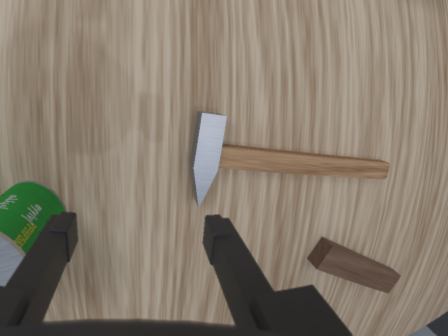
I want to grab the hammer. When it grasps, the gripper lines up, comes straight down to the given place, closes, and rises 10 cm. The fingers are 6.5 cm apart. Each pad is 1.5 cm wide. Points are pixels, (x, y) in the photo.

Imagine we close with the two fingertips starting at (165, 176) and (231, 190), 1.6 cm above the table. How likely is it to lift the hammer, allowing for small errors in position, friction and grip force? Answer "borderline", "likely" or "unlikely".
likely
